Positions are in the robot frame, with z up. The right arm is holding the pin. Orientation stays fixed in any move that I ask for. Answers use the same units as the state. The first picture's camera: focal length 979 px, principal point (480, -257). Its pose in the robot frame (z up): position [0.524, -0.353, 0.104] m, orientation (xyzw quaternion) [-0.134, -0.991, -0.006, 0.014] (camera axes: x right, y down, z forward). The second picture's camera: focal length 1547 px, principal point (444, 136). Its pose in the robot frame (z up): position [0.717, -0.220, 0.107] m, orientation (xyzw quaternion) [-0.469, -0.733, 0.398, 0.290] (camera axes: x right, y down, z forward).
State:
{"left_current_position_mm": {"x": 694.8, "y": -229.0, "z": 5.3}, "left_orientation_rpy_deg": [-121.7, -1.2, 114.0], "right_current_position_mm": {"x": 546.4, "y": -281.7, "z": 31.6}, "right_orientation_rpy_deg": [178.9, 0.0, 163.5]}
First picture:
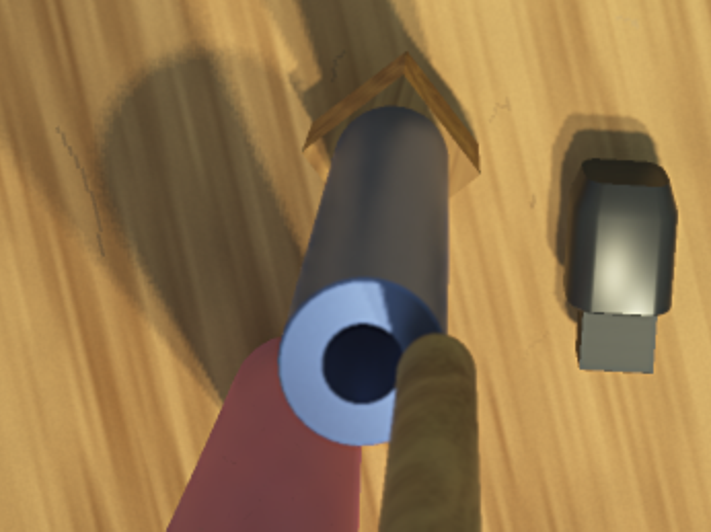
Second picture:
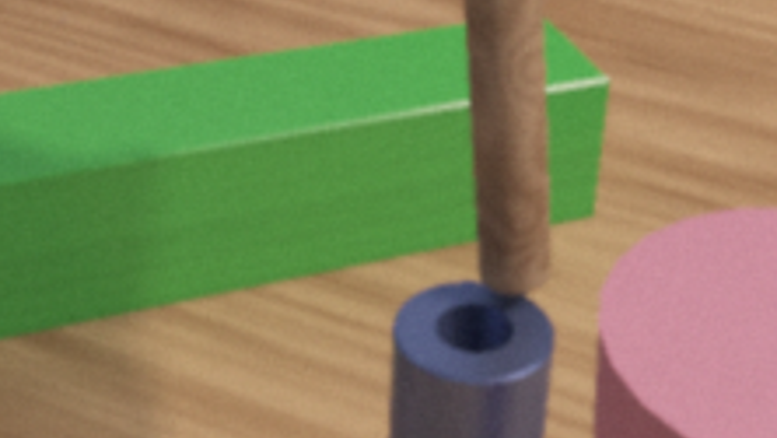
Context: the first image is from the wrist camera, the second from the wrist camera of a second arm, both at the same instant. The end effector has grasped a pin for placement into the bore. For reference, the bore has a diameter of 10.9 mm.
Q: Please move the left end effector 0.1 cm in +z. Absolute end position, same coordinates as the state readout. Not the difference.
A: {"x": 694.8, "y": -229.0, "z": 6.3}
